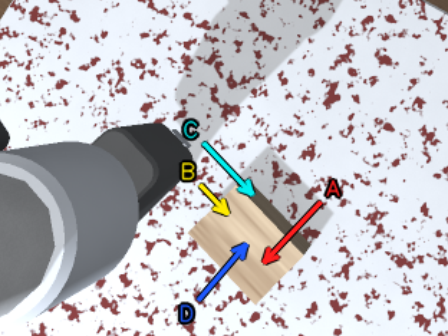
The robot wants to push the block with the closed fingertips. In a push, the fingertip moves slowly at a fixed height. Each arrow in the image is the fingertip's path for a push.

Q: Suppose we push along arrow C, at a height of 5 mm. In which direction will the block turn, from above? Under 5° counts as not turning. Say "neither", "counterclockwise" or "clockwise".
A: clockwise
